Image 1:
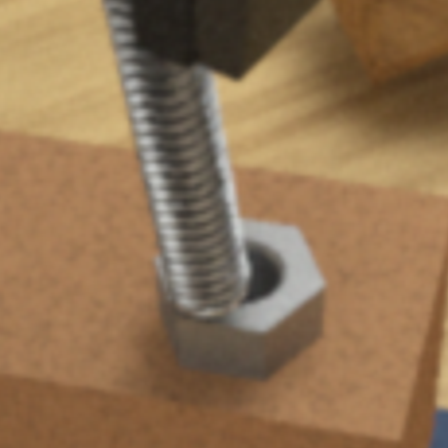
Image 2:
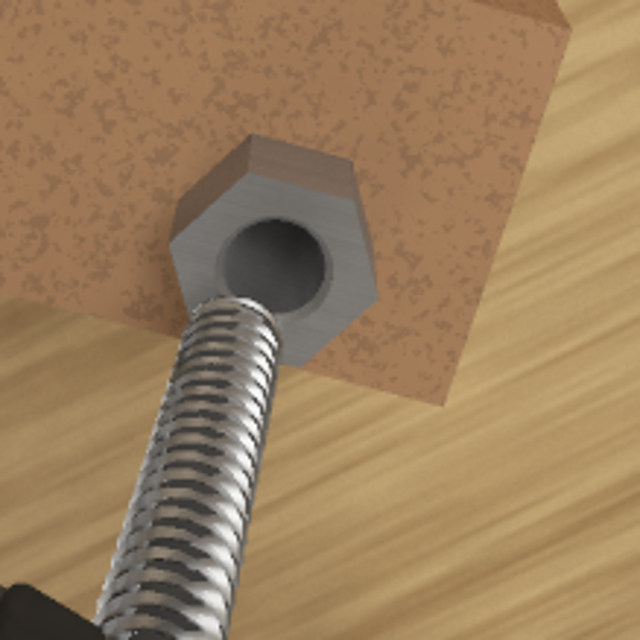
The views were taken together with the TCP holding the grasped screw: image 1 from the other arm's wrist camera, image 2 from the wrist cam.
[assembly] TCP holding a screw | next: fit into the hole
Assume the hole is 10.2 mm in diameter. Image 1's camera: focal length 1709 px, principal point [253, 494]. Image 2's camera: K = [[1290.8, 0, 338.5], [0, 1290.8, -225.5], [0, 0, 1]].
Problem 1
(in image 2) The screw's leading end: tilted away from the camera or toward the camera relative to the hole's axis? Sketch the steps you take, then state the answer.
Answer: If it were straight, the screw would be seen about 33° from end-on
It's seen about 38° from end-on
Its tail end leans 38 - 33 = 5° away from the camera, so its leading end points toward the camera
So: toward

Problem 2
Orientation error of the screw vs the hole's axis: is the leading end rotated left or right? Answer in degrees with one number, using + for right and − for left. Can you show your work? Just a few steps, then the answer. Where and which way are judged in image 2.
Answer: Leading end at [235, 335]
30 mm back along its center line: [169, 594]
If it were straight, that would be at [212, 572]
The difference has a component of 41.3 px left
At about 13.37 px/mm, that's 41.3 / 13.37 = 3.1 mm
Its tail end leans asin(3.1 / 30) = 6° that way, so its leading end points right
So: 6

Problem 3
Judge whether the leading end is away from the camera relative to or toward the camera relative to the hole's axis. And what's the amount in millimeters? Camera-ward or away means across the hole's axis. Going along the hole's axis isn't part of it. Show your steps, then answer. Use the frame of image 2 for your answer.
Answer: Image 2: leading end at [235, 335], hole at [274, 271]
Image 1: leading end at [209, 287], hole at [239, 271]
Let g be the gap along the axis, d the offset away from image 2's camera, and s the offset to the right in image 2
s ≈ -3.4 mm
In image 2 it looks 6.0 mm out along the axis: 0.51 g + 0.86 d + 0.02 s = 6.0
In image 1 it looks -1.8 mm out along the axis: 0.73 g - 0.69 d - 0.03 s = -1.8
Solving: g = 2.6 mm, d = 5.5 mm
So: away, 5.5 mm

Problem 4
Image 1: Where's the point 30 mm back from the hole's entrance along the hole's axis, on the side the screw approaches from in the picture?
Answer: [234, 71]

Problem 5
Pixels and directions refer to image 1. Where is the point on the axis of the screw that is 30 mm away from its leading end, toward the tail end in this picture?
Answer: [171, 98]

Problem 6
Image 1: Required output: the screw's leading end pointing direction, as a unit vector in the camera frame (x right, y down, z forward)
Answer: [0.11, 0.57, 0.82]

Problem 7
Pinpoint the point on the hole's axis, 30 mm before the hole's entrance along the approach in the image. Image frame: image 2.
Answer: [263, 484]

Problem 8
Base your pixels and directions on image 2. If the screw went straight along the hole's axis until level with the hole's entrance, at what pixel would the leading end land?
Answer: [236, 320]

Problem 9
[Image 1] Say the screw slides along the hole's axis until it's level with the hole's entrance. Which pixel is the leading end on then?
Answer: [210, 302]
